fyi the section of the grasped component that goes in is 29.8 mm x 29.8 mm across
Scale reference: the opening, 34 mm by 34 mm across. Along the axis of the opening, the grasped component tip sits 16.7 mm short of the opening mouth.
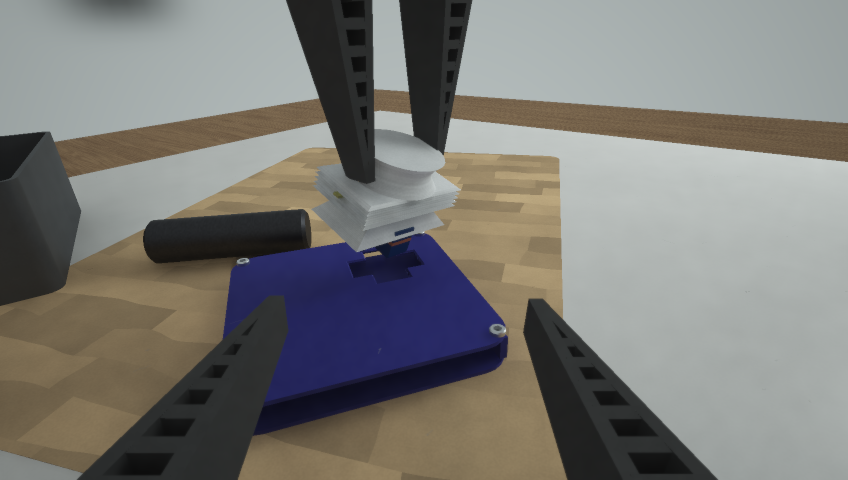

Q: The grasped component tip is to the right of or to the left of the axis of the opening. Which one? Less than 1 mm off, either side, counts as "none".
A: left
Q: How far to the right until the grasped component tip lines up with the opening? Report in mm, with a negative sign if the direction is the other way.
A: 3.4
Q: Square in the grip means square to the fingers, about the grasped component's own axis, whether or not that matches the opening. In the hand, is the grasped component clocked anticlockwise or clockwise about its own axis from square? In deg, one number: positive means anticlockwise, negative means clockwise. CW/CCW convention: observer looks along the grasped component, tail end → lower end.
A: -1
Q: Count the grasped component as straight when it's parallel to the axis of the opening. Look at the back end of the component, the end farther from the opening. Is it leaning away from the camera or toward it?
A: Toward it
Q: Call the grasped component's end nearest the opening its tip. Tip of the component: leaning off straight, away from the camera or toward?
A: Away
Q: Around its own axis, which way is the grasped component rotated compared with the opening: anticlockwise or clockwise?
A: anticlockwise
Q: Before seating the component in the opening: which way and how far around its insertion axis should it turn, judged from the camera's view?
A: clockwise 28°
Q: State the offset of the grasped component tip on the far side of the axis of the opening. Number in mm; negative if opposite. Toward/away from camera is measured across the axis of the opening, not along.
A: -5.3
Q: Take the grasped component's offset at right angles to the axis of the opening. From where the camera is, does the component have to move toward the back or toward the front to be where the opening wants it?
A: back
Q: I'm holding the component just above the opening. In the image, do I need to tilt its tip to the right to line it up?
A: Yes
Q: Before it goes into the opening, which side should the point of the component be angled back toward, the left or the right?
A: It should be angled back toward the right.
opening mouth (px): (385, 263)
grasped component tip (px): (375, 237)
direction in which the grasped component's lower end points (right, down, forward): [-0.30, 0.79, 0.53]
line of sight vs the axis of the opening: 62 degrees
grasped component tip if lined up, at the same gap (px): (382, 232)
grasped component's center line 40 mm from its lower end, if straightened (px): (368, 152)
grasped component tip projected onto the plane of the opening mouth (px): (378, 268)
